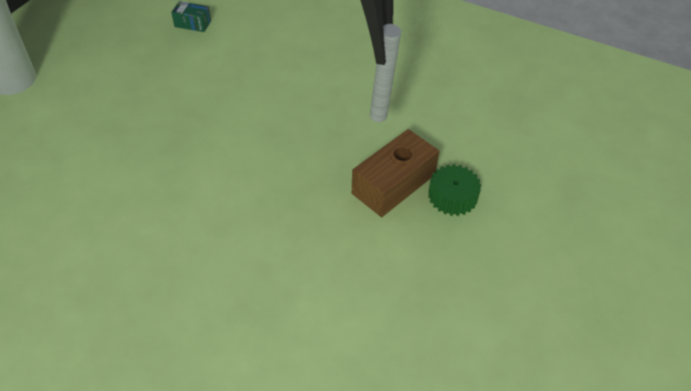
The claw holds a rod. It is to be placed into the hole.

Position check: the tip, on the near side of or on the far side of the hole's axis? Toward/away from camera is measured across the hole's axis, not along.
Far side
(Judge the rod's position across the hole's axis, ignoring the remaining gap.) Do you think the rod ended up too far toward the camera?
No
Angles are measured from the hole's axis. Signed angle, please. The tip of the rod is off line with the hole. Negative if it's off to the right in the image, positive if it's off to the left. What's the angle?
3°
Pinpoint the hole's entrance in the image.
(402, 154)
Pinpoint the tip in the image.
(378, 115)
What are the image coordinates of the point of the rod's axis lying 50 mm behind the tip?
(384, 75)
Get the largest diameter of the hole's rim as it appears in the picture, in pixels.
19 px
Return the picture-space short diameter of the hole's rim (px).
14 px
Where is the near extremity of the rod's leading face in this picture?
(377, 122)
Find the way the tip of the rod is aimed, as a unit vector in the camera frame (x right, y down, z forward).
[-0.06, 0.59, 0.80]
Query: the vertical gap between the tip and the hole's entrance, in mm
41.1 mm
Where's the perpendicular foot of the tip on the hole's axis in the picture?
(406, 123)
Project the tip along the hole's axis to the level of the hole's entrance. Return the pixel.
(376, 145)
